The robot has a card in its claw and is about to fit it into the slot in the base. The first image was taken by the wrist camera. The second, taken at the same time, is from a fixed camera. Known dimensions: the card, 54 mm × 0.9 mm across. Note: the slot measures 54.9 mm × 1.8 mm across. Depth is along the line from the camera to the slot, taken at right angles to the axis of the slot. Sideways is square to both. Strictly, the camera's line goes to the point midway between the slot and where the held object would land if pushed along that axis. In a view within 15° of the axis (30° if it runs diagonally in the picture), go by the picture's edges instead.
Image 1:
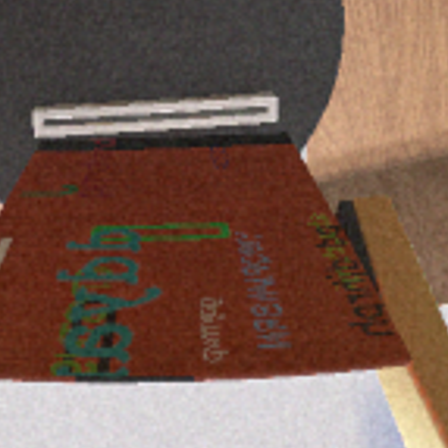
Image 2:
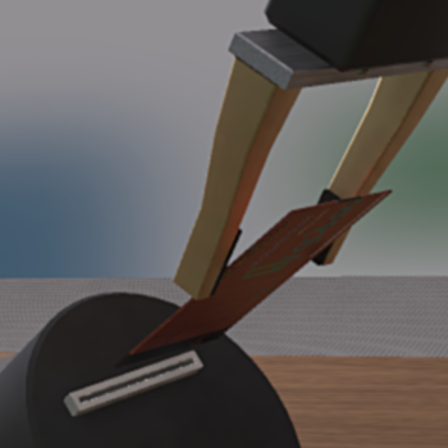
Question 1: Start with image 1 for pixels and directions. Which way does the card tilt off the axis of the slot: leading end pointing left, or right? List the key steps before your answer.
Leading end at (163, 138)
50 mm back along its center line: (162, 236)
If it were straight, that would be at (196, 234)
The difference has a component of 33.3 px left
At about 6.69 px/mm, that's 33.3 / 6.69 = 5.0 mm
Its back end leans asin(5.0 / 50) = 6° that way, so its leading end points right
Answer: right

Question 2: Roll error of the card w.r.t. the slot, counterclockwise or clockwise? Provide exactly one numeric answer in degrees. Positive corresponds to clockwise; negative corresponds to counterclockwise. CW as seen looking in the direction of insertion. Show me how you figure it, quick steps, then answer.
Across its leading end, its midline runs from (47, 142) to (280, 134)
Matched to the slot, that would run from (47, 142) to (280, 133)
So it's rolled about 0°
Answer: 0

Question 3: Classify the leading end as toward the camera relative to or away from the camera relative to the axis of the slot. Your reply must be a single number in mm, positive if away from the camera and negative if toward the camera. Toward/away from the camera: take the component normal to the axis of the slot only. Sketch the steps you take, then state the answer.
Image 1: leading end at (163, 138), slot at (156, 117)
Image 2: leading end at (166, 352), slot at (138, 379)
Let g be the gap along the axis, d the offset away from image 1's camera, and s the offset to the right in image 1
s ≈ -0.1 mm
In image 1 it looks 5.0 mm out along the axis: 0.27 g + 0.96 d = 5.0
In image 2 it looks 12.5 mm out along the axis: 0.72 g + 0.01 d - 0.7 s = 12.5
Solving: g = 17.3 mm, d = 0.4 mm
Answer: 0.4
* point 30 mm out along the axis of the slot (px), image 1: (170, 155)
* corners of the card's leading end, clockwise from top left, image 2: (115, 366), (213, 337), (214, 340), (117, 368)
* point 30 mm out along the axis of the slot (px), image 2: (188, 333)
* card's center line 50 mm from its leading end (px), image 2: (265, 267)
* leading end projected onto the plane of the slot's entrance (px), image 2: (138, 378)
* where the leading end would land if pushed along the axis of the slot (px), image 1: (156, 117)
